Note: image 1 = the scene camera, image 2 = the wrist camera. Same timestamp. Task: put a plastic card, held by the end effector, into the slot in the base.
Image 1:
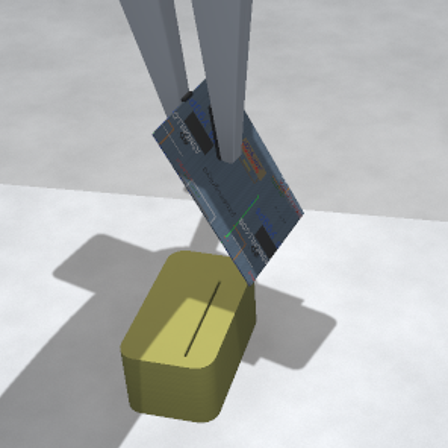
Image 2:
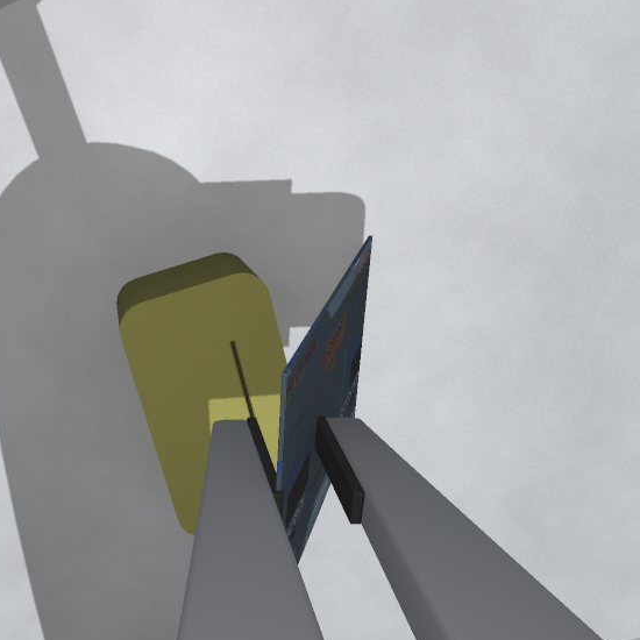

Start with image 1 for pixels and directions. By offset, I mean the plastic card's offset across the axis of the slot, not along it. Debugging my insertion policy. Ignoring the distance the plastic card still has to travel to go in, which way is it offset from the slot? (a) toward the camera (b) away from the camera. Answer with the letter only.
b
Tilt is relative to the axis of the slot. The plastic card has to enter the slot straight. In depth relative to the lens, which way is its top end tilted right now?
Away from the lens
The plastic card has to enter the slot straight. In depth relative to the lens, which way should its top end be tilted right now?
Toward the lens
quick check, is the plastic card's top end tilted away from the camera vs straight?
yes
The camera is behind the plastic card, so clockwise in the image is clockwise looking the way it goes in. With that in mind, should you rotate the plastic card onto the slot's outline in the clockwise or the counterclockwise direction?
Rotate it in the counterclockwise direction.
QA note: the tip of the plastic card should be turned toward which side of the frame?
Left
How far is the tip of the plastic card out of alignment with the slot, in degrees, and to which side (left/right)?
25.6 degrees, right
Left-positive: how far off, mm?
-37.4 mm
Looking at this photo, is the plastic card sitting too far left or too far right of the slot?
It's sitting too far right.
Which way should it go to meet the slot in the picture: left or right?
Left
